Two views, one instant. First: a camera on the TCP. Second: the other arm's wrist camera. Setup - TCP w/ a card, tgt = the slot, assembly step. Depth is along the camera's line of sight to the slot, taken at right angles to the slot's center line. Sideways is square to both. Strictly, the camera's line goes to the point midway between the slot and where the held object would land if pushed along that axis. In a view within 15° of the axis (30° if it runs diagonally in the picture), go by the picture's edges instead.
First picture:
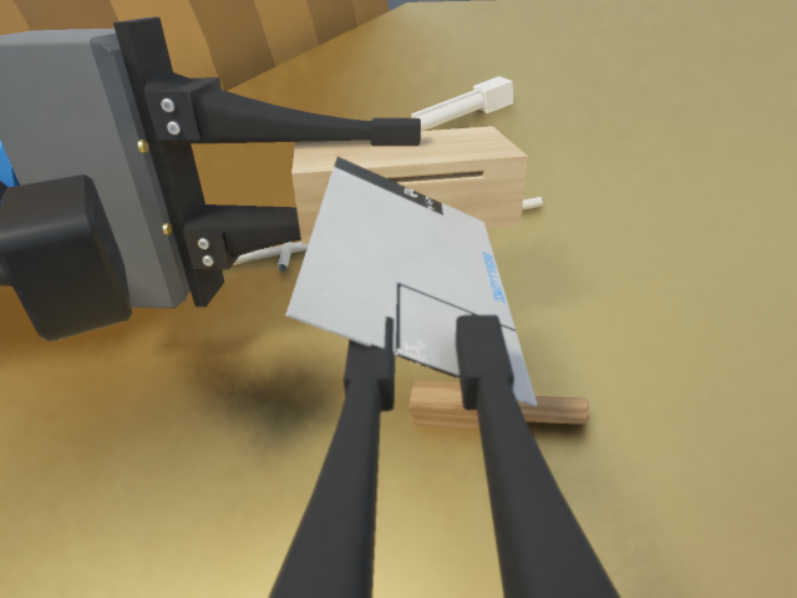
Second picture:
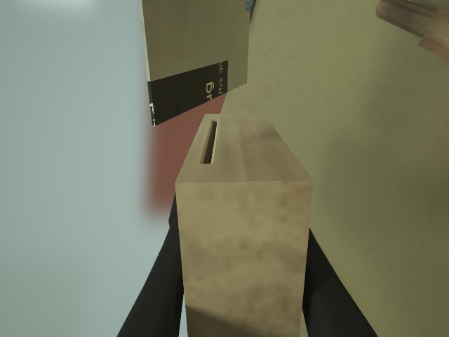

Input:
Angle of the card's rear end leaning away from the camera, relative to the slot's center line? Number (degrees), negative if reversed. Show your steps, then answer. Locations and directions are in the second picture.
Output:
If it were straight, the card would be seen about 84° from end-on
It's seen about 75° from end-on
Its rear end leans 84 - 75 = 9° toward the camera, so its leading end points away from the camera
=> -9
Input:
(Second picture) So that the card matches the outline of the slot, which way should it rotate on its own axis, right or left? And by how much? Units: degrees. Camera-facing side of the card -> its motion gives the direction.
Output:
27° right
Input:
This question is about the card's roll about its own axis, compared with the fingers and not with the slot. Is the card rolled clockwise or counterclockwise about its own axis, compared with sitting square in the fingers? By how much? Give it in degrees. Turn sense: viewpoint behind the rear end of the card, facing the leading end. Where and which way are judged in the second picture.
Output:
27° clockwise
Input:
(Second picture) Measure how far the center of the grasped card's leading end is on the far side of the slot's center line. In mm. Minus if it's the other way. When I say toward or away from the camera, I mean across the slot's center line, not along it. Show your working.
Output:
The second picture: leading end at [210, 99], slot at [212, 135]
The first picture: leading end at [412, 191], slot at [407, 180]
Let g be the gap along the axis, d the offset away from the second picture's camera, and s the offset to the right in the second picture
s ≈ 0.0 mm
In the second picture it looks 10.9 mm out along the axis: 0.97 g + 0.23 d = 10.9
In the first picture it looks 0.2 mm across the axis (right is positive): 0.95 d - 0.33 s = 0.2
Solving: g = 11.2 mm, d = 0.2 mm
=> 0.2
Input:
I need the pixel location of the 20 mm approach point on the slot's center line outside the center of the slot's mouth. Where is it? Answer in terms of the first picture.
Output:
[416, 201]
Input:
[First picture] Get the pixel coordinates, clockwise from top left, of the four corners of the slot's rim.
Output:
[329, 183], [482, 171], [481, 176], [330, 188]
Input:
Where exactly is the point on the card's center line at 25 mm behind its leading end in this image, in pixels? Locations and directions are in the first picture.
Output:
[414, 224]
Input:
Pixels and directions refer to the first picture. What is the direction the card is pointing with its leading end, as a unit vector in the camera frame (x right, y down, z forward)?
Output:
[0.01, -0.56, 0.83]
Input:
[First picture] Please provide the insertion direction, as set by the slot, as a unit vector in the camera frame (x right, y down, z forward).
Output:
[-0.14, -0.53, 0.84]
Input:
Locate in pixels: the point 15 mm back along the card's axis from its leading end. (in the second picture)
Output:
[210, 47]
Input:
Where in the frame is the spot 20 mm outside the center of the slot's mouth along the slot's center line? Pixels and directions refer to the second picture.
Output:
[209, 69]
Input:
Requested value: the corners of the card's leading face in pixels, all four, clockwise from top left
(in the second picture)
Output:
[156, 124], [243, 83], [245, 84], [159, 124]
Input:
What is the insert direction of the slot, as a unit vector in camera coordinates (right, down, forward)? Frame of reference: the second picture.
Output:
[0.02, 0.94, 0.34]
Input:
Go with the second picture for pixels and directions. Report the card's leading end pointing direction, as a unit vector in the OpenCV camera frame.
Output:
[-0.01, 0.88, 0.47]
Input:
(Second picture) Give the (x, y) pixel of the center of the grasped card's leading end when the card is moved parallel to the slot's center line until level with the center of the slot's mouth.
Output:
[211, 135]
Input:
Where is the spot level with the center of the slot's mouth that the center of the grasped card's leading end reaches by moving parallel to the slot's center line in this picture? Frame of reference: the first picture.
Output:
[407, 179]
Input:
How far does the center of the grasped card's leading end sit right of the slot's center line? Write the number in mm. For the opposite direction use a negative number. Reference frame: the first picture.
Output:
0.2
